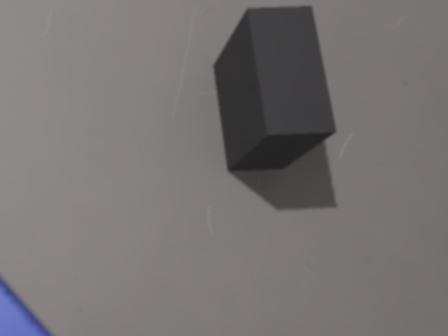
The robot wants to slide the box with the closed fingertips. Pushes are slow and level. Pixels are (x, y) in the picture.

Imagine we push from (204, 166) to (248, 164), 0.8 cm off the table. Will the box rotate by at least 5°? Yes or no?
Yes
